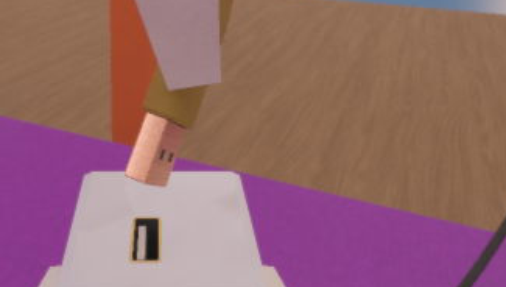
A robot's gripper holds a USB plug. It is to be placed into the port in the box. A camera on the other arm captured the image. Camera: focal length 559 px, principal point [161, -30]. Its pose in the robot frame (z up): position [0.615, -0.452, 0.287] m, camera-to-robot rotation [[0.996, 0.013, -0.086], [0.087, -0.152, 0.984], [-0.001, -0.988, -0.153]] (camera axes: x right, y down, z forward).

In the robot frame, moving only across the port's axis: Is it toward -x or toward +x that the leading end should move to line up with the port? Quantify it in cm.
0.0 cm

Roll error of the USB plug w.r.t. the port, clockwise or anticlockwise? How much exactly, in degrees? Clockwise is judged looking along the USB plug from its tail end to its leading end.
25 degrees clockwise

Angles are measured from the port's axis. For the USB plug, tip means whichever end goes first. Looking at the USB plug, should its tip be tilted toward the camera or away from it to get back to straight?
away

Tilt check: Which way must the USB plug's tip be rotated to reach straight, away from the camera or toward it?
The tip must be rotated 27° away from the camera.

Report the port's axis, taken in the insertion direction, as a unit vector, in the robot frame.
[0.00, 0.04, -1.00]

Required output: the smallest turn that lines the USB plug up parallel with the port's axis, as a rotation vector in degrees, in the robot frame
[28, -19, -1]

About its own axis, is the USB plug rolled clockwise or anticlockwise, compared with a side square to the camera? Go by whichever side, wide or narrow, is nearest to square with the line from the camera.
clockwise

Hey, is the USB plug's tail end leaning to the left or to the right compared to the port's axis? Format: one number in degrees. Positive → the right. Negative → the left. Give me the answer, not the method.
21
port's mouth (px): [146, 238]
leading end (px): [145, 181]
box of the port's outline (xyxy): [131, 218, 158, 260]
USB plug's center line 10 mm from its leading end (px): [163, 129]
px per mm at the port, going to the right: 5.2
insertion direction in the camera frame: [0.00, 0.98, 0.19]
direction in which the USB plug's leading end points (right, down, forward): [-0.35, 0.90, -0.27]
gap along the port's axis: 1.2 cm
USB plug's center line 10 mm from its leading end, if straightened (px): [145, 132]
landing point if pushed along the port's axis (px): [145, 238]
